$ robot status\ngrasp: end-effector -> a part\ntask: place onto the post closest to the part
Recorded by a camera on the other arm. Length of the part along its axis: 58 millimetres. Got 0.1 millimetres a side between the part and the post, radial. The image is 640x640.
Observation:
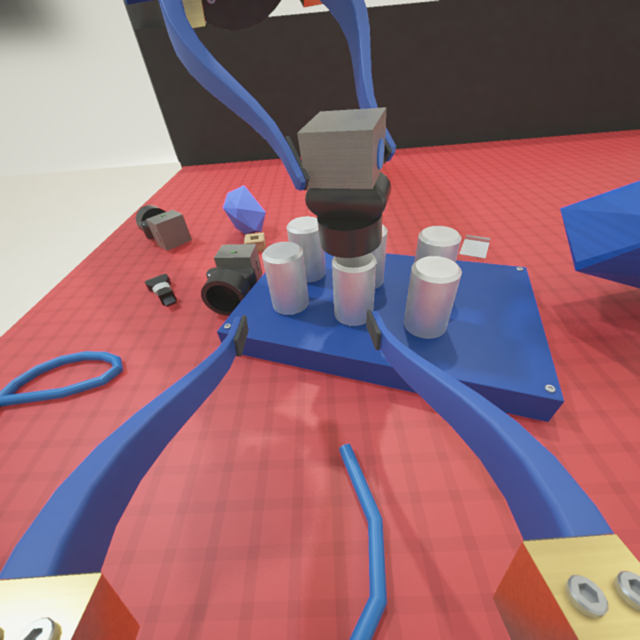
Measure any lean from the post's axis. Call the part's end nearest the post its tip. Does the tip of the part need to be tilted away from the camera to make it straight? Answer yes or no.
no
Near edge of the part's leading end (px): (350, 258)
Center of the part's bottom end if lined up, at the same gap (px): (354, 240)
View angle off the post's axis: 60°
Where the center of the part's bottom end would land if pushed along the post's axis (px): (350, 257)
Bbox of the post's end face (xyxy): [335, 248, 372, 267]
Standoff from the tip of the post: 10.6 mm
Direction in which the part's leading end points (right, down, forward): [0.12, 0.69, 0.72]
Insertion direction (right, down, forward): [0.07, 0.75, 0.66]
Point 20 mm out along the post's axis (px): (354, 224)
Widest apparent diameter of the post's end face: 38 px
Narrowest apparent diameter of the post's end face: 19 px
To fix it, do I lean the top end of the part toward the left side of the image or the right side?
Right side
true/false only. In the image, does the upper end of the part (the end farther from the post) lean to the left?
true
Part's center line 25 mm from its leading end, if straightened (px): (350, 194)
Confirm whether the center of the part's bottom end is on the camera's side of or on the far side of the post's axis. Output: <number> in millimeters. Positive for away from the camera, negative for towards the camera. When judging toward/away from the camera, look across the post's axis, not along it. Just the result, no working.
0.4
